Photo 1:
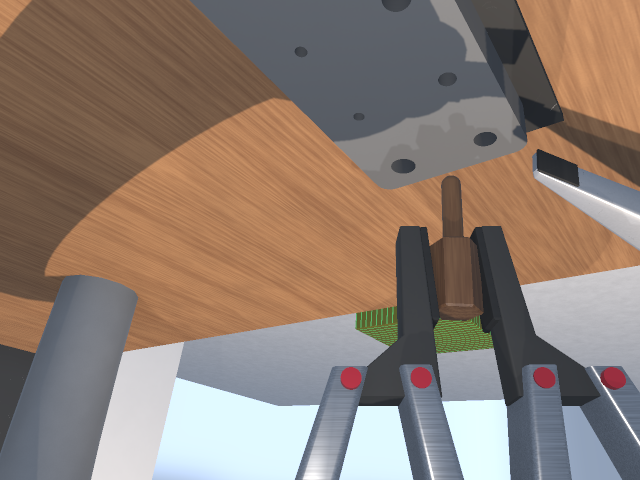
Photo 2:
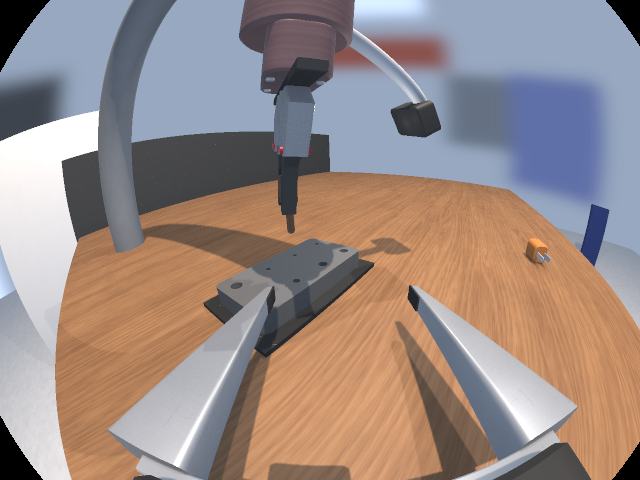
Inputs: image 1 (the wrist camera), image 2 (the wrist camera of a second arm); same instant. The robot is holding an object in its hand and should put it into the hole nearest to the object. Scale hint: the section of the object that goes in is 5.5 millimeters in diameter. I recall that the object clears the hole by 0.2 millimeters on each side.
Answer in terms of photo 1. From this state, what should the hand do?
It's lined up and straight, so slide it straight in.
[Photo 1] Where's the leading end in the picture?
(450, 177)
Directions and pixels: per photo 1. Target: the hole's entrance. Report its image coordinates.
(447, 79)
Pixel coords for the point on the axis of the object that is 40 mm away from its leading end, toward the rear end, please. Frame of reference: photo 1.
(456, 308)
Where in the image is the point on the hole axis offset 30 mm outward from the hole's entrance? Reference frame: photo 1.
(449, 152)
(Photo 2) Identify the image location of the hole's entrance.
(296, 280)
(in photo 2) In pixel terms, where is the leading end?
(291, 233)
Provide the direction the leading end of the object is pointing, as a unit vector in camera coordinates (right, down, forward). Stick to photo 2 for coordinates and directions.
[0.03, 0.92, 0.38]
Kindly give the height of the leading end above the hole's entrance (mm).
38.9 mm
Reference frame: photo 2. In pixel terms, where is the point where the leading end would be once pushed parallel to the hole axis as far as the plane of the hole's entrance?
(296, 280)
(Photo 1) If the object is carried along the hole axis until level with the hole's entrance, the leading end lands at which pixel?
(447, 79)
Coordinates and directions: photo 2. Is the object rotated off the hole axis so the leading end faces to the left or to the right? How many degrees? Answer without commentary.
0 deg
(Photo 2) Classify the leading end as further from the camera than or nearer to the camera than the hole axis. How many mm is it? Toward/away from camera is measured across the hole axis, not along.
0.0 mm
